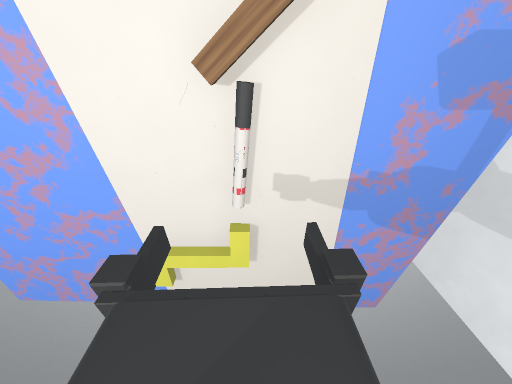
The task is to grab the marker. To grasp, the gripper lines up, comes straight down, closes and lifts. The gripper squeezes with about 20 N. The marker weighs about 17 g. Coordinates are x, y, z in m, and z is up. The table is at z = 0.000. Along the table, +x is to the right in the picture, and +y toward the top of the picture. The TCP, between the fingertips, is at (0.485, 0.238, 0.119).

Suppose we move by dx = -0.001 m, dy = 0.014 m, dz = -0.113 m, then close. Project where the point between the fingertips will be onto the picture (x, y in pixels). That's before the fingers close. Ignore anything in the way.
(240, 152)

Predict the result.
It's held firmly, and lifts cleanly.

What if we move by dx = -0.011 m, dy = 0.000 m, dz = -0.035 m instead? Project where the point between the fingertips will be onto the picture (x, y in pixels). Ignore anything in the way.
(226, 203)

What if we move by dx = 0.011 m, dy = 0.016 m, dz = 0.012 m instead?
(254, 228)
